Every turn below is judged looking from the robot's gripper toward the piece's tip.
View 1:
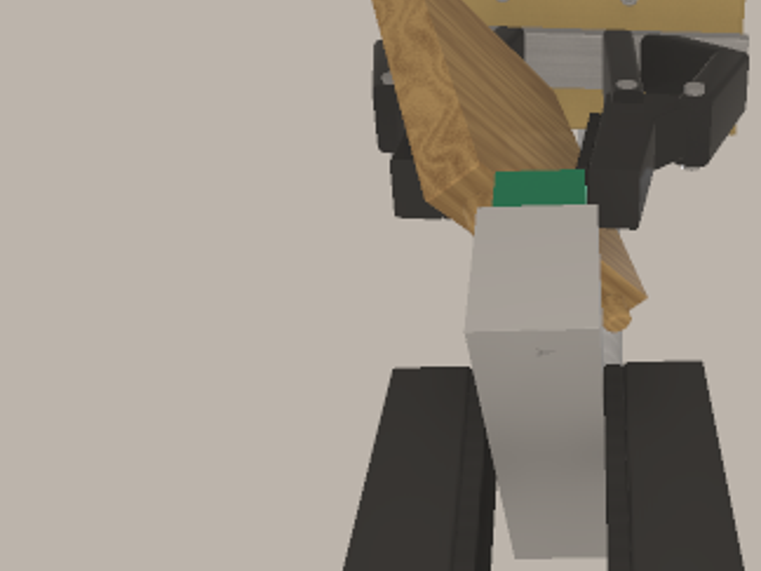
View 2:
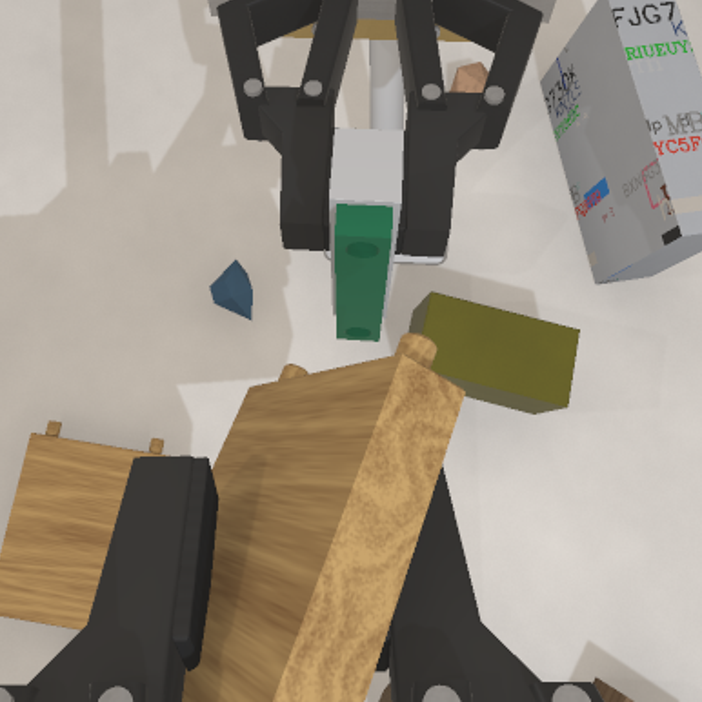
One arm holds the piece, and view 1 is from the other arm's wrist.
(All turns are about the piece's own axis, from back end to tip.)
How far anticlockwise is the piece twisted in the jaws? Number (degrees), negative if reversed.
-31

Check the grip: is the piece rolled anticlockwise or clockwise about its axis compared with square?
clockwise
